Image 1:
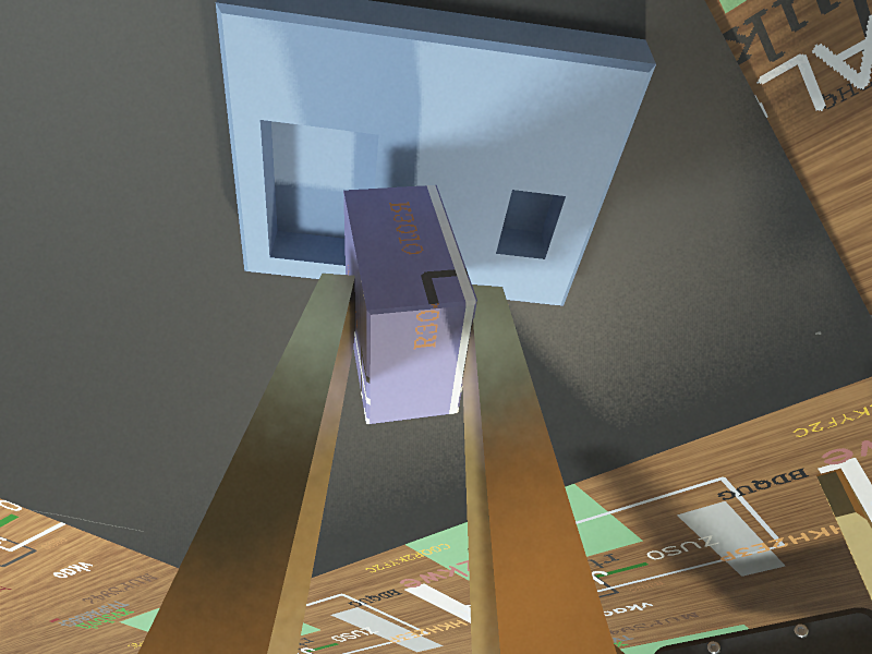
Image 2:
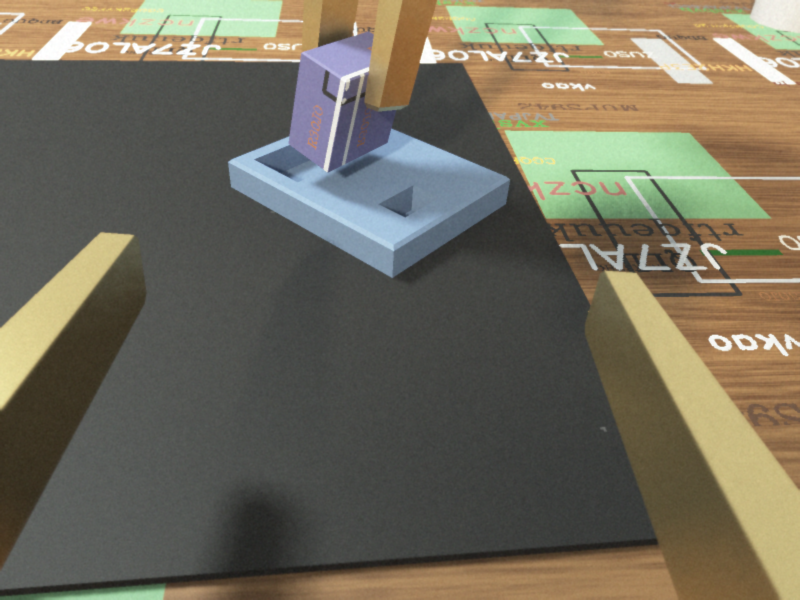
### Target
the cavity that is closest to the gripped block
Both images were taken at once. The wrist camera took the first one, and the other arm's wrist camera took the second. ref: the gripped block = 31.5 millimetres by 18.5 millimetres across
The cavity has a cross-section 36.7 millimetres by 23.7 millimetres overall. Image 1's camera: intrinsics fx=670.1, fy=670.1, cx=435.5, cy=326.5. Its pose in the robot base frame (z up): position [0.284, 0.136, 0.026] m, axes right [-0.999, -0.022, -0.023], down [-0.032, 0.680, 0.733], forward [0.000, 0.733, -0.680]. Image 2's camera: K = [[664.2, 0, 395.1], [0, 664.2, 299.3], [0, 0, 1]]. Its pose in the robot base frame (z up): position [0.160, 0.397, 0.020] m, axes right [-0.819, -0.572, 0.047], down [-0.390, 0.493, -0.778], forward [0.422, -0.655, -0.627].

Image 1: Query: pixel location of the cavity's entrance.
[319, 201]
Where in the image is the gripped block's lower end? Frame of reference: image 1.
[388, 247]
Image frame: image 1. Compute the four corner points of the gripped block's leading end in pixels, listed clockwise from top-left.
[346, 190], [433, 185], [423, 294], [348, 301]
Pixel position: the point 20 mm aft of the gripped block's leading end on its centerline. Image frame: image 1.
[404, 313]
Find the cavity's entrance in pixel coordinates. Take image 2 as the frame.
[312, 154]
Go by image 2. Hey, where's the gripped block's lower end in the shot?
[339, 144]
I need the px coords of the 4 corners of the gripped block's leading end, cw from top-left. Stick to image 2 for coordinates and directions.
[290, 145], [349, 119], [385, 143], [327, 172]
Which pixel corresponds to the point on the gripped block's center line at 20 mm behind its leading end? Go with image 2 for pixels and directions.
[349, 94]
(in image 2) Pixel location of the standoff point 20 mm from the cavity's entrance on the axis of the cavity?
[311, 102]
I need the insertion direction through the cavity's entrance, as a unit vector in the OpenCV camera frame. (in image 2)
[-0.05, 0.78, 0.63]
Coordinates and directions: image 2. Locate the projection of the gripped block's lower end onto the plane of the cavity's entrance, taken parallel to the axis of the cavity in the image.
[339, 171]
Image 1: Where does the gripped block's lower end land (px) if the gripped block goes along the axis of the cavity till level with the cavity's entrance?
[391, 217]
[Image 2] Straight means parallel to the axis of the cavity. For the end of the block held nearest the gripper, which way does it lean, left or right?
right
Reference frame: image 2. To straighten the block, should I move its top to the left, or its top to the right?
Top to the left
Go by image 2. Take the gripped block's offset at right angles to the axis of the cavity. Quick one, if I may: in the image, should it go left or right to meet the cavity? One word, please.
left
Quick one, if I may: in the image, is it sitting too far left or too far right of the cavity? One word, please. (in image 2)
right
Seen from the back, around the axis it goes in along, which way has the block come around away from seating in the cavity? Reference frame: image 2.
Counterclockwise
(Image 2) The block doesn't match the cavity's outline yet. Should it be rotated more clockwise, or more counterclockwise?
It should be rotated more clockwise.
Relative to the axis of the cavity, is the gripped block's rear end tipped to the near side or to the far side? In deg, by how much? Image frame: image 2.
9° to the near side
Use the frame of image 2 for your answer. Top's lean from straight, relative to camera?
9° toward the camera.
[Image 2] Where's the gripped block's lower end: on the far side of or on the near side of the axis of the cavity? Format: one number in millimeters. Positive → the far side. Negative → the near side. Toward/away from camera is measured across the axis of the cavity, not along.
-13.1
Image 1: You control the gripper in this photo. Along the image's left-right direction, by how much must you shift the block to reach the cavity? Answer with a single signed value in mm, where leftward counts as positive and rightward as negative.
+16.2 mm
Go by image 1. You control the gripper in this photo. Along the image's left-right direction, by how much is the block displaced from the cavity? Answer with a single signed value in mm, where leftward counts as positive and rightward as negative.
-16.2 mm
